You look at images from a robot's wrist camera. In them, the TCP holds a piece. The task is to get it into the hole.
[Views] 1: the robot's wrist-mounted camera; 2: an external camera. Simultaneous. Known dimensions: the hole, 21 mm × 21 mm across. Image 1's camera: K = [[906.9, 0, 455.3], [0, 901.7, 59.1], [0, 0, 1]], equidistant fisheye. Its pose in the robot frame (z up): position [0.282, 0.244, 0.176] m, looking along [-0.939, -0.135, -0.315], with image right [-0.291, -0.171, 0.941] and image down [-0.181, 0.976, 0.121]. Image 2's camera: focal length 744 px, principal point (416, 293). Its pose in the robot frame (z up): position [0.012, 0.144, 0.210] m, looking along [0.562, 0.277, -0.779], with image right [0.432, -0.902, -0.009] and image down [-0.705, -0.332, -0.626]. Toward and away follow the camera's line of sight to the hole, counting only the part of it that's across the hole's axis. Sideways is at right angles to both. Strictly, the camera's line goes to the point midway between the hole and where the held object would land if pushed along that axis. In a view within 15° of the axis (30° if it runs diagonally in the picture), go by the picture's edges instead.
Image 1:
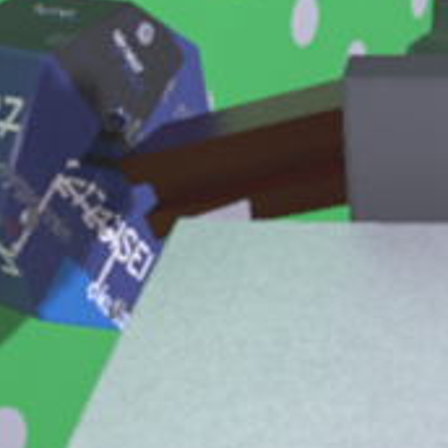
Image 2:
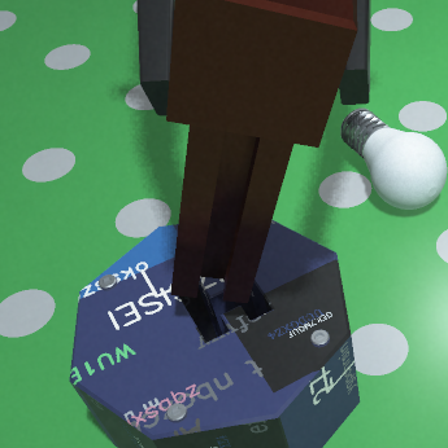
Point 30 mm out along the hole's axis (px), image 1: (217, 190)
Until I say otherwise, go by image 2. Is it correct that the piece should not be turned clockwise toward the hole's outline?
Yes
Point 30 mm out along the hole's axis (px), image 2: (200, 230)
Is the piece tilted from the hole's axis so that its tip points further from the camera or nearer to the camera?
Further
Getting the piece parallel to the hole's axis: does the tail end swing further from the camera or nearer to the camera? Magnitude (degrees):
15 degrees further
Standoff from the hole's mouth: 13.6 mm
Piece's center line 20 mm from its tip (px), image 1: (227, 165)
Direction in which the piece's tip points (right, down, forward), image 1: [-0.93, 0.24, 0.28]
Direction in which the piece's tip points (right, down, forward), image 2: [-0.32, 0.49, 0.81]
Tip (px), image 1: (156, 181)
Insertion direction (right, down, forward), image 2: [0.01, 0.63, 0.78]
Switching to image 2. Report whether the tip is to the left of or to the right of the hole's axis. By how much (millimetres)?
0.2 mm left
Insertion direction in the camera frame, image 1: [-0.94, -0.12, 0.31]
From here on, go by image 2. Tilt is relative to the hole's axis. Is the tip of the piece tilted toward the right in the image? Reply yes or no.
no
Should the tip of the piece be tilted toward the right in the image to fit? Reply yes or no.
yes
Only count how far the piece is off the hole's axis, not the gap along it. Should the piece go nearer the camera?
Yes
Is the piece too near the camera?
No
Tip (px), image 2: (212, 268)
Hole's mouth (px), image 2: (224, 300)
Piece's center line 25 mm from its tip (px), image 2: (222, 217)
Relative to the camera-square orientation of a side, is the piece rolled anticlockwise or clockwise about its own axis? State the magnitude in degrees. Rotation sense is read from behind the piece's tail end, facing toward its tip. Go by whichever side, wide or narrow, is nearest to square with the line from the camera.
5 degrees anticlockwise
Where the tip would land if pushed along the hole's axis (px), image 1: (112, 170)
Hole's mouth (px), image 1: (114, 166)
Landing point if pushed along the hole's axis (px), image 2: (222, 298)
